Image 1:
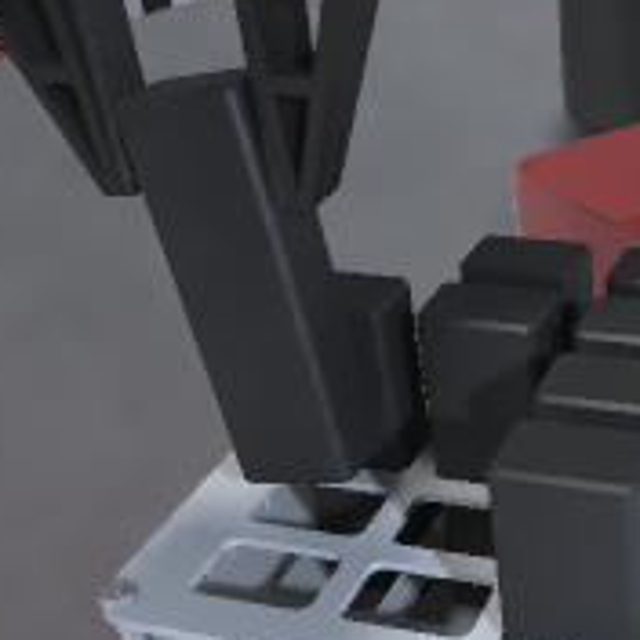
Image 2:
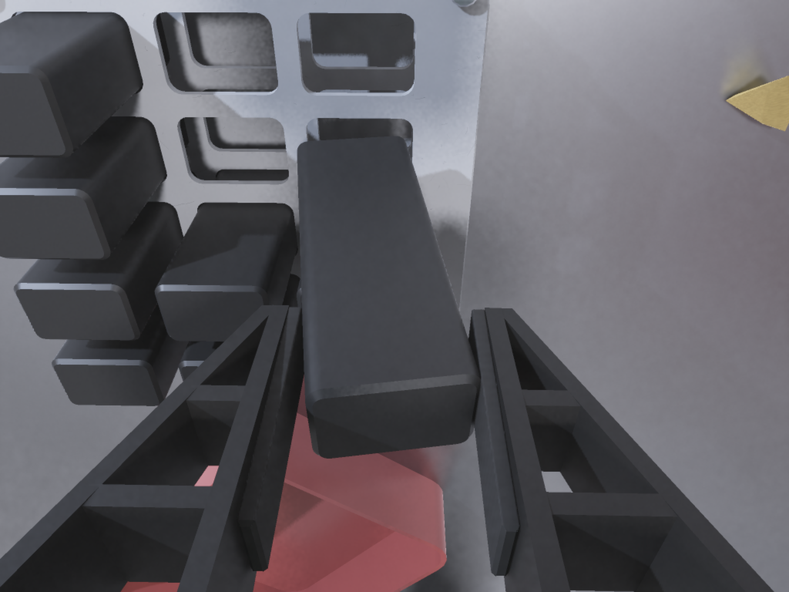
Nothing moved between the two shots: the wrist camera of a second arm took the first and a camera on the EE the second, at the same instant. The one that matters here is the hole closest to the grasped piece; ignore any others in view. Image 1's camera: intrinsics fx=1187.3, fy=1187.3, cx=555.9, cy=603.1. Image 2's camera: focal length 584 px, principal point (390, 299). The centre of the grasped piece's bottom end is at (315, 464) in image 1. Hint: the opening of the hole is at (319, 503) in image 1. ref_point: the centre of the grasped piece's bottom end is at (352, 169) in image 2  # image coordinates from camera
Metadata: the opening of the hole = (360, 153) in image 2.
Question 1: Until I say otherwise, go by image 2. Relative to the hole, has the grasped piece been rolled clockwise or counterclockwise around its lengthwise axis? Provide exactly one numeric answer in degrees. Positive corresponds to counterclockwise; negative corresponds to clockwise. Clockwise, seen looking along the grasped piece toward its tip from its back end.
0
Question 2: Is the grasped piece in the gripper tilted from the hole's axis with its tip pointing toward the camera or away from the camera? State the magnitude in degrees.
3 degrees toward
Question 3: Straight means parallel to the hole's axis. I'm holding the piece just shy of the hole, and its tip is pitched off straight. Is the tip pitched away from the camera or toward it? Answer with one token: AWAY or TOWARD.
TOWARD
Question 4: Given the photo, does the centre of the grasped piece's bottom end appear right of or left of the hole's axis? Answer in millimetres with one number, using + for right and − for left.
-1.2
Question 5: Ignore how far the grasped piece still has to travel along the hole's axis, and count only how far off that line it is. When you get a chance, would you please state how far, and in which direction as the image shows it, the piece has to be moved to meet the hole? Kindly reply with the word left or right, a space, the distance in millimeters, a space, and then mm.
right 1.2 mm
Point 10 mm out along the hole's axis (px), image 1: (310, 460)
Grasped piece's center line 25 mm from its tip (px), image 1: (275, 340)
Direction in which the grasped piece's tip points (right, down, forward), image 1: [0.17, 0.82, 0.54]
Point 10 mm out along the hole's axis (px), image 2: (357, 172)
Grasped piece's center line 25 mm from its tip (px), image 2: (364, 235)
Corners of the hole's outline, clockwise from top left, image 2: (304, 117), (413, 118), (411, 185), (311, 184)
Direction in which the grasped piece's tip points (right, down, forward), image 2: [-0.13, -0.68, 0.73]
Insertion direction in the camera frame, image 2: [0.02, -0.62, 0.78]
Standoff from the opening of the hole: 9.5 mm
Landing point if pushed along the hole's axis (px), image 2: (355, 151)
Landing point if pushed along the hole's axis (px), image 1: (323, 505)
